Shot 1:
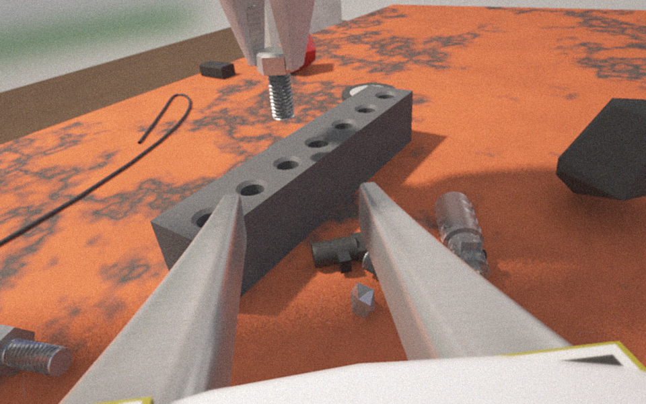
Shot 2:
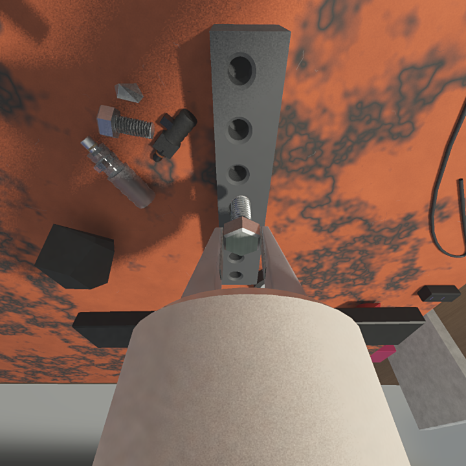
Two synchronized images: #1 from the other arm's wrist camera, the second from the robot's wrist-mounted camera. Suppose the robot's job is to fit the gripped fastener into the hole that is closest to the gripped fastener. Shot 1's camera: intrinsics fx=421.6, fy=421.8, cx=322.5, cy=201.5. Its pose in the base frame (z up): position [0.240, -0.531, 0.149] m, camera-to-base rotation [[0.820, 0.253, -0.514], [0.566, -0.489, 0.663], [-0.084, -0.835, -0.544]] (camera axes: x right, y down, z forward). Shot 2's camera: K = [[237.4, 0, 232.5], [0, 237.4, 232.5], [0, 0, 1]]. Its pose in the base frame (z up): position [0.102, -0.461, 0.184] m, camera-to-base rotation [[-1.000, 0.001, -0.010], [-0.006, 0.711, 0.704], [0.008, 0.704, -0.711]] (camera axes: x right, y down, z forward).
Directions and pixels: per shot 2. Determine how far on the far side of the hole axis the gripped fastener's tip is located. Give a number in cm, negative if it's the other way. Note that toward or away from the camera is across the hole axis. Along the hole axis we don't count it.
0.4
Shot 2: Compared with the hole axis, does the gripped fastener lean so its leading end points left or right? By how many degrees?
right, 1°
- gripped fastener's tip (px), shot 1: (283,116)
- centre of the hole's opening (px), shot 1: (287,162)
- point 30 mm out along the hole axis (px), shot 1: (280,111)
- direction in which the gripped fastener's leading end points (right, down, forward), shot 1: [0.07, 0.84, 0.54]
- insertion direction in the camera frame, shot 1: [0.08, 0.83, 0.54]
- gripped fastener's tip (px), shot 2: (240,202)
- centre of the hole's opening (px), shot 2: (237,175)
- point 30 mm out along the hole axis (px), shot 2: (238,202)
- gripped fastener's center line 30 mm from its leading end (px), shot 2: (241,238)
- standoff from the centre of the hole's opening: 2.5 cm
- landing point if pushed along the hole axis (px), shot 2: (239,180)
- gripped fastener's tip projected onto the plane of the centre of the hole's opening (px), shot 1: (289,159)
